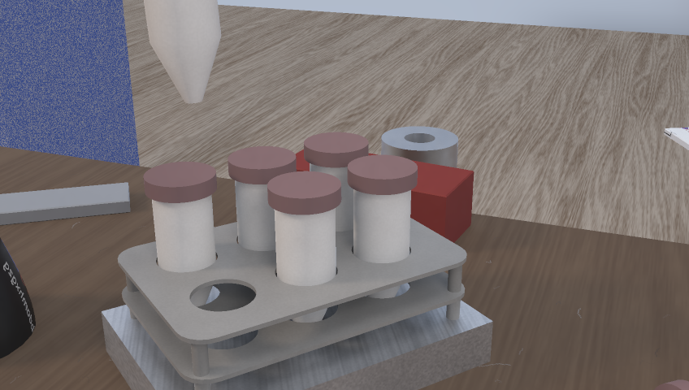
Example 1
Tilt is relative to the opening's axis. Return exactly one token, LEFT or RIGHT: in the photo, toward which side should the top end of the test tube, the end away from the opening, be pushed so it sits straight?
RIGHT

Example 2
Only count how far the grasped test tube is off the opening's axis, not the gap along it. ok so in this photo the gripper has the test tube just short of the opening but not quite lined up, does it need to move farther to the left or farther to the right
farther to the right

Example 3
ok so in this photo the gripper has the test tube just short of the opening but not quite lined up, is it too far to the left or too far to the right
too far to the left

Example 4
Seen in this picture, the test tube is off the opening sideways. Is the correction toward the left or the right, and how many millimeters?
Toward the right, 4.8 mm

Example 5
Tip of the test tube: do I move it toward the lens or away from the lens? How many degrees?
Away from the lens, 3°

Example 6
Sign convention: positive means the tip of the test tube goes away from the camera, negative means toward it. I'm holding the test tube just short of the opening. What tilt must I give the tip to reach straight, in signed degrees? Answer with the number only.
3

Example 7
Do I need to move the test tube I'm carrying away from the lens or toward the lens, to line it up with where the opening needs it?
I need to move it away from the lens.

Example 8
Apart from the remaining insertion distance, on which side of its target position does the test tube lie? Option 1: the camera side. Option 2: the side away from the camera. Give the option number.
1

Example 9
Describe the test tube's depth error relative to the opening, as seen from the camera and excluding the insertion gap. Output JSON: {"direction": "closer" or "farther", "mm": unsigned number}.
{"direction": "closer", "mm": 1.8}
